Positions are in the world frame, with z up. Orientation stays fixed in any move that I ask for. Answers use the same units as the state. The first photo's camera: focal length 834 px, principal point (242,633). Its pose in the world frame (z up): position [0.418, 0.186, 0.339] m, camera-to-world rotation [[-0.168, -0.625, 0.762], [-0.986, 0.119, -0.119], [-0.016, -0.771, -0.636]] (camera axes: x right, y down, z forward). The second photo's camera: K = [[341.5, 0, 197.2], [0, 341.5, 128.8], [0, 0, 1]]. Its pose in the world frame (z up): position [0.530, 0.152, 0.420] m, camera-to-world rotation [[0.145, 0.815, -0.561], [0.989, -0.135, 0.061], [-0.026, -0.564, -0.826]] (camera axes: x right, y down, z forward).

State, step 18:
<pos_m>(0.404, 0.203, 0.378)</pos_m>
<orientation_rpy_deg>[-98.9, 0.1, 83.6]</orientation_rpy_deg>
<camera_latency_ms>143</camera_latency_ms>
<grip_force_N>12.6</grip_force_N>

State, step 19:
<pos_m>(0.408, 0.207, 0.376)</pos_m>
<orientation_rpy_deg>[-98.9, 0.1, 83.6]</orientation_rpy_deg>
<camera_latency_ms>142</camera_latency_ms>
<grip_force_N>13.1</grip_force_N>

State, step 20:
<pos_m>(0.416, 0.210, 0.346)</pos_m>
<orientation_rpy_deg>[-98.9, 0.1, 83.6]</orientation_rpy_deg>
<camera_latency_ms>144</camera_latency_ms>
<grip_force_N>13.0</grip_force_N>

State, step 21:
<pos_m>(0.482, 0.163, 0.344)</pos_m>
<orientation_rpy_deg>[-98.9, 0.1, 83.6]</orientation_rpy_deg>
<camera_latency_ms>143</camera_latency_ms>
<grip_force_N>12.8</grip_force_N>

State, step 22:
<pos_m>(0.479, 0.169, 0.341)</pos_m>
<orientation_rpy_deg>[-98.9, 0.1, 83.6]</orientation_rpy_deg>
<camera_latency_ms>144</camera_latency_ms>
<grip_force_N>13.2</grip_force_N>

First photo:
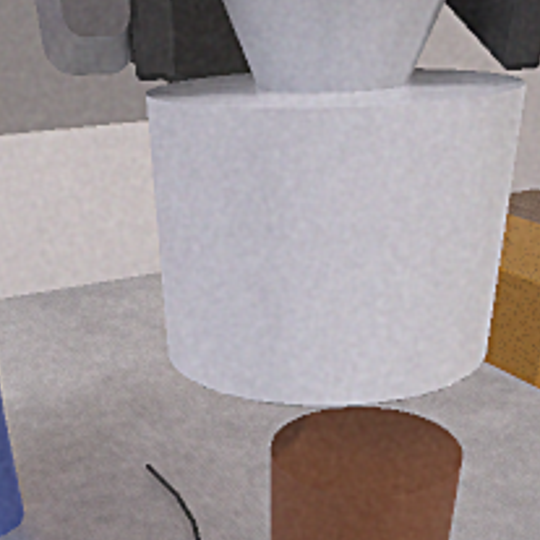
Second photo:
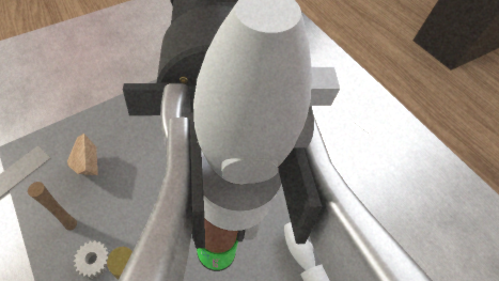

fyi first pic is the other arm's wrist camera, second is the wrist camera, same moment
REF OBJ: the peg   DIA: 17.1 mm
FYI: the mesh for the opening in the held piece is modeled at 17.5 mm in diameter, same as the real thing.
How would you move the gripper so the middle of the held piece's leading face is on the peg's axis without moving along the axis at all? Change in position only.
(-0.002, -0.004, 0.000)
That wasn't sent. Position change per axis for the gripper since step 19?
(0.071, -0.038, -0.035)
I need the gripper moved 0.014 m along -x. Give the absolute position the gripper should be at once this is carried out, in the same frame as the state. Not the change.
(0.465, 0.169, 0.341)
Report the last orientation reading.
[-98.9, 0.1, 83.6]
